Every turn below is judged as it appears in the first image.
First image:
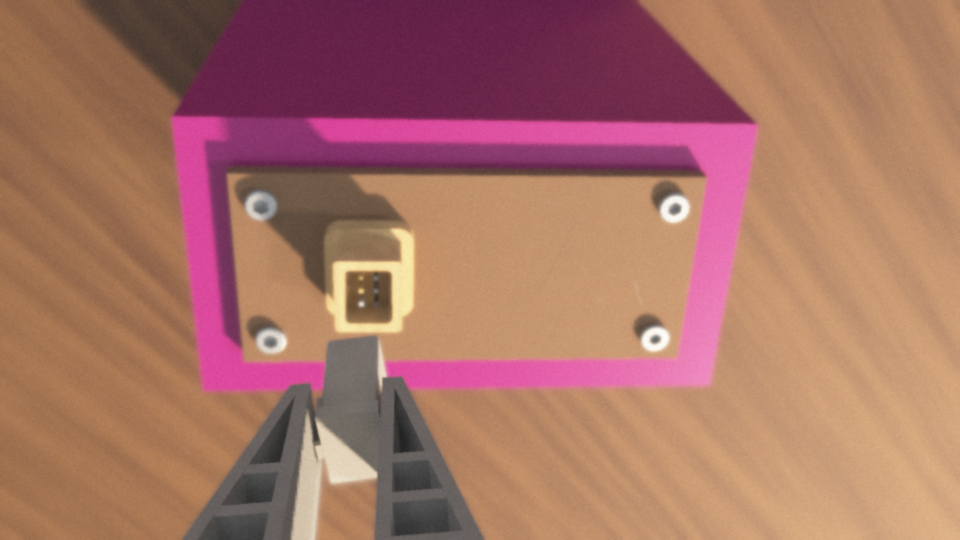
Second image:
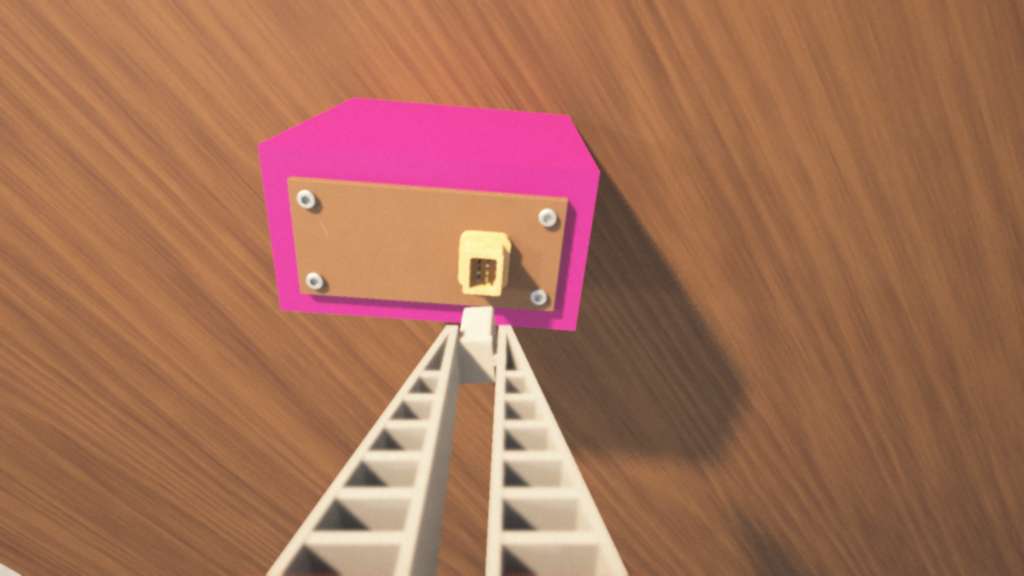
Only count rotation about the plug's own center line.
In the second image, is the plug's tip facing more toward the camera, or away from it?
Away

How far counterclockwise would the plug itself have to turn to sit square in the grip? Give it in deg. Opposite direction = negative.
-4
